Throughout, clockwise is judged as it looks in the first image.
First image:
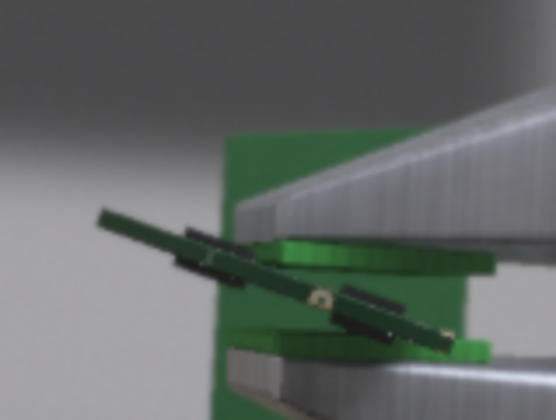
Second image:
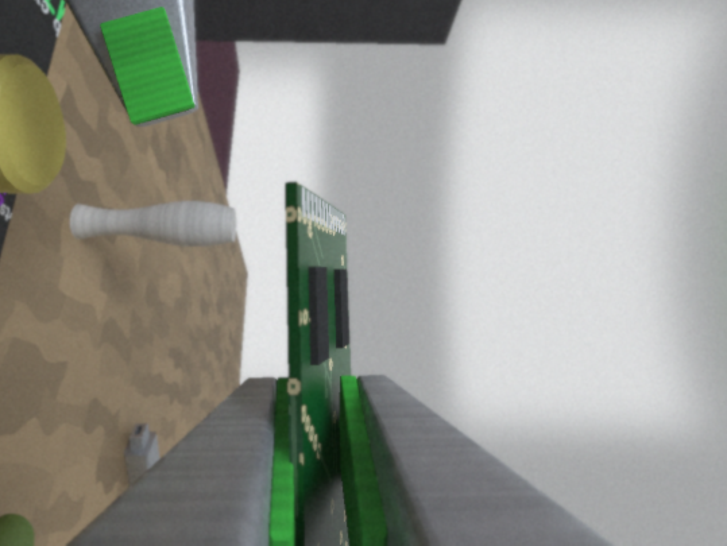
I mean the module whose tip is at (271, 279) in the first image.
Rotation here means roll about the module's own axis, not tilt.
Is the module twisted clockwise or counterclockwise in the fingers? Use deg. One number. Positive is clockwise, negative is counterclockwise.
17
